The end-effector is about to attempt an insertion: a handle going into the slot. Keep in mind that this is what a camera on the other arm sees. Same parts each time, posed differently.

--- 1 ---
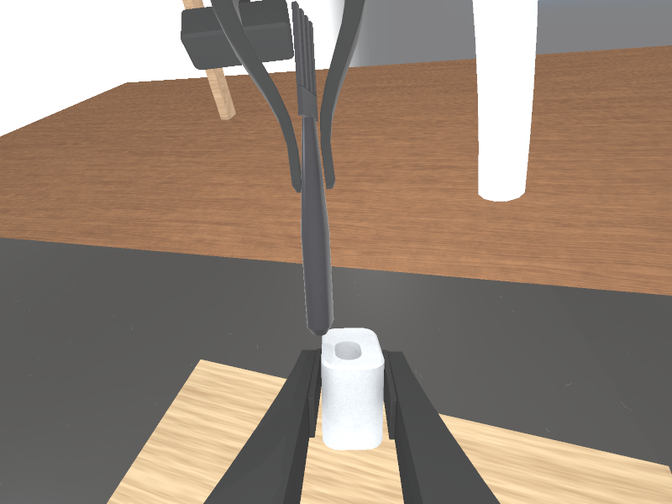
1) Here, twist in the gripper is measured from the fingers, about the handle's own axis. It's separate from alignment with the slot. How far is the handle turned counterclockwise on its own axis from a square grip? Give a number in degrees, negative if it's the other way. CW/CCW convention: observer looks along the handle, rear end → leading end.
-16

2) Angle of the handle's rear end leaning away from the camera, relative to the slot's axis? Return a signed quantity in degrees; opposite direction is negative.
0

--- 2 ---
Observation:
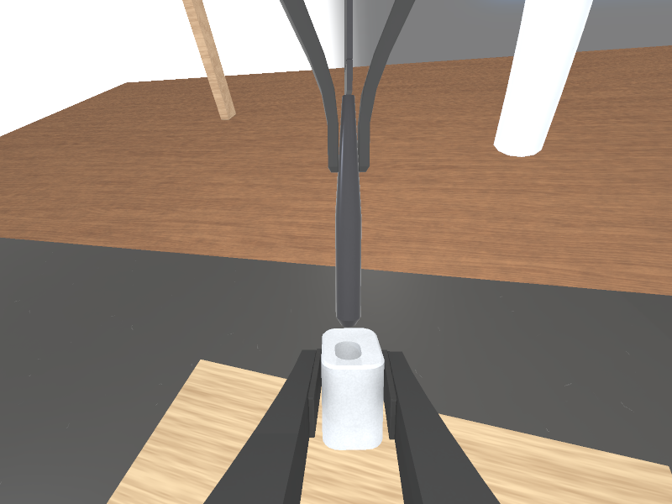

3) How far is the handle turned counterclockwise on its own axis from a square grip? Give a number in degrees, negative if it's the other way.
0

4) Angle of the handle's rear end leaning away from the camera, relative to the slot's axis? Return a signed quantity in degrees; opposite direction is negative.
0

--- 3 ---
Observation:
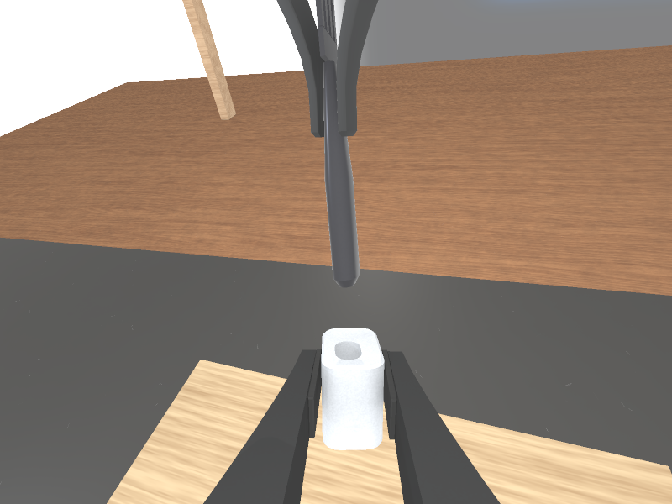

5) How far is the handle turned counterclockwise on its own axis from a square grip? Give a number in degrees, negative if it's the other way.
18

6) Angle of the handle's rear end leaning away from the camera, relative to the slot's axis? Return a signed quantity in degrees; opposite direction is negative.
1

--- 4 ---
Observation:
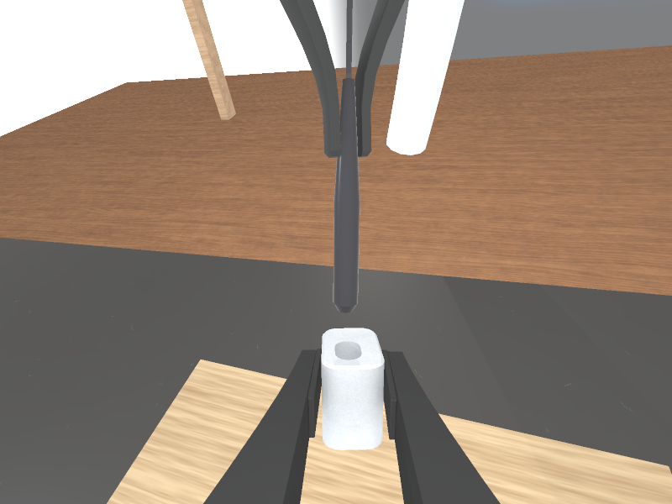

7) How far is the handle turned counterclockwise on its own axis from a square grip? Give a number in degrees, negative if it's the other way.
-22

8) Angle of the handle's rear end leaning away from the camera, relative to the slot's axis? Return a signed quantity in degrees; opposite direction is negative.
0

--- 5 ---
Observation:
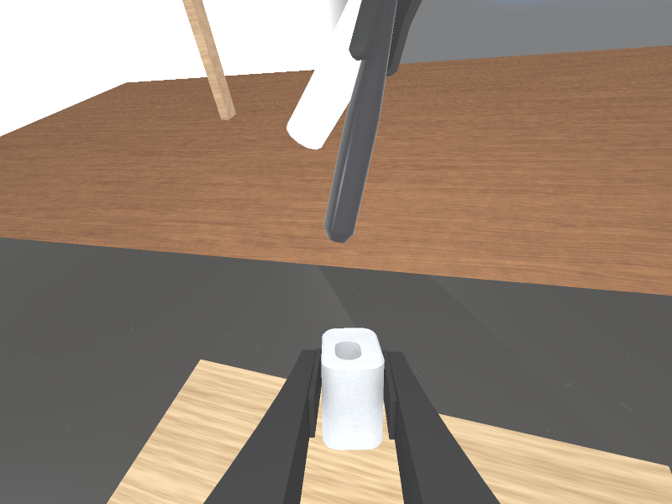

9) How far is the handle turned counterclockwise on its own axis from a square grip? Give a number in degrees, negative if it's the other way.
-25

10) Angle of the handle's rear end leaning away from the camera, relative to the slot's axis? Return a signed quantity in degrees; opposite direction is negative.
-1

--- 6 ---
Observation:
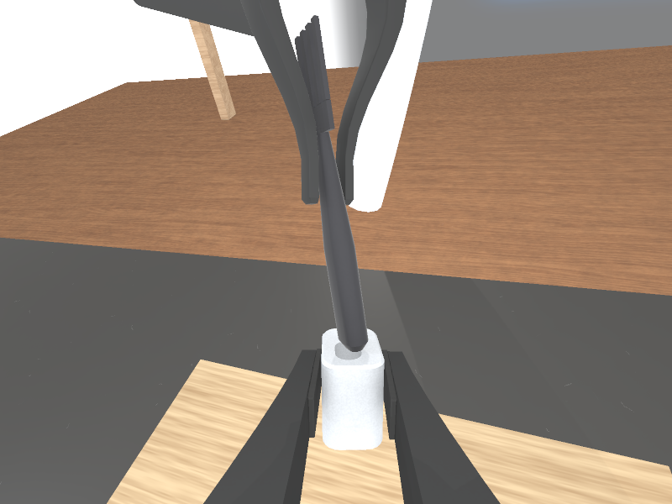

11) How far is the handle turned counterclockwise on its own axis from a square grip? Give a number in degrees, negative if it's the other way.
0

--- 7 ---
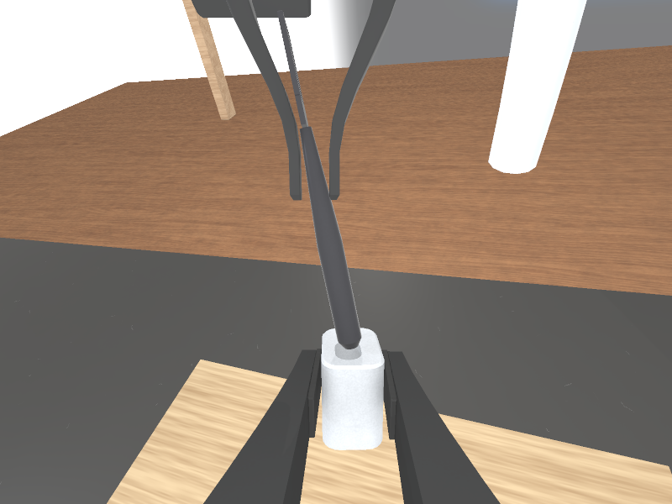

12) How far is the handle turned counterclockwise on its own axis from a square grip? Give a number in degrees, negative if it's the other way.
0

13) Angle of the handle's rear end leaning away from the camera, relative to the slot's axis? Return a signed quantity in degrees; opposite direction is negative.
1

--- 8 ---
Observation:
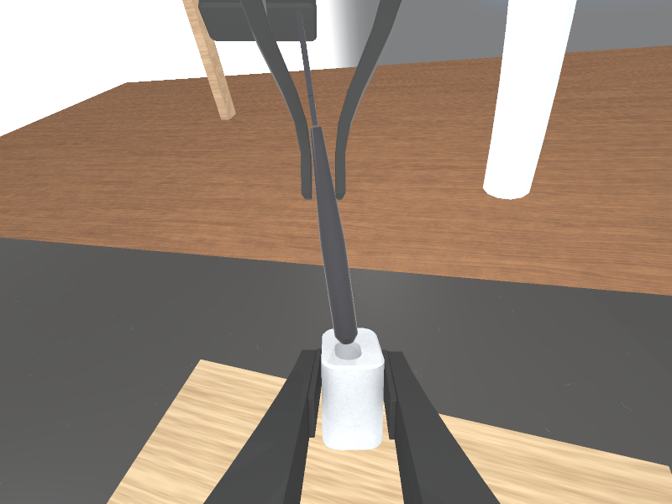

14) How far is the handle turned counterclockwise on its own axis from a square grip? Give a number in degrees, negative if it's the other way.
0

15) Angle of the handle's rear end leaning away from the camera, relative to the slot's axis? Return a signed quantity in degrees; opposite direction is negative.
-1
